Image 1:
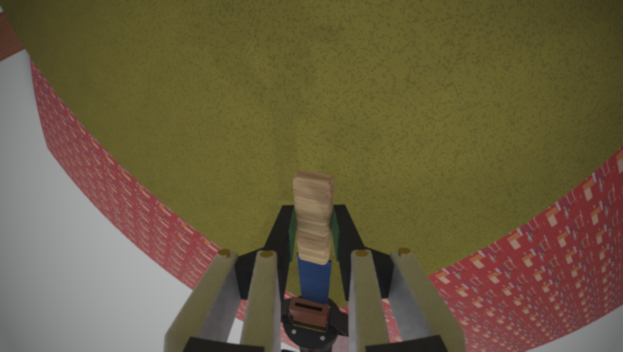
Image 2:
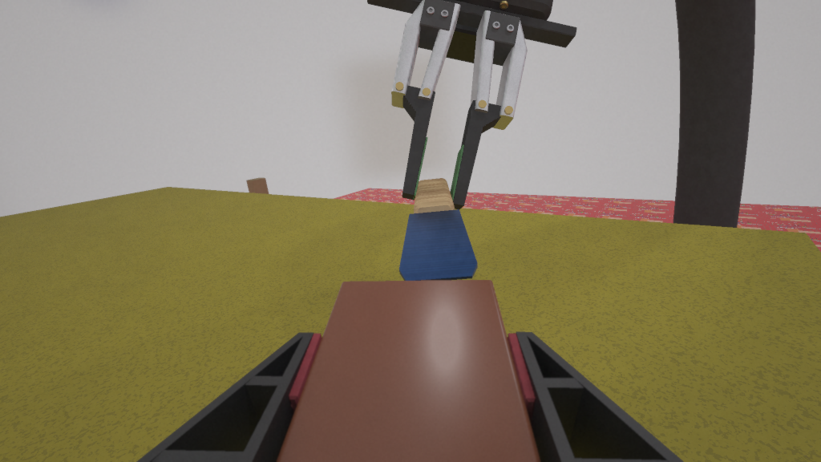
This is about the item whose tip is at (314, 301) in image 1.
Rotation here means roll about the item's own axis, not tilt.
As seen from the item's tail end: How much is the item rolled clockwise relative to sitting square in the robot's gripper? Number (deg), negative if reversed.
18
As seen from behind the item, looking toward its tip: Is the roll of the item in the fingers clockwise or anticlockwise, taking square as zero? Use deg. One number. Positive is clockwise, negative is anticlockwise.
18
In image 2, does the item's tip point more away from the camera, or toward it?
toward
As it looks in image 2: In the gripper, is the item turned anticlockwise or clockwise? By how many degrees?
anticlockwise, 18°
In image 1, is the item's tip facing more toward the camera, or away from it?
away
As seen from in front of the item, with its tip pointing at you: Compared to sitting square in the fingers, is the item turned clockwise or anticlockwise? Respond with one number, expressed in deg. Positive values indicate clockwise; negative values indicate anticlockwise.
-18
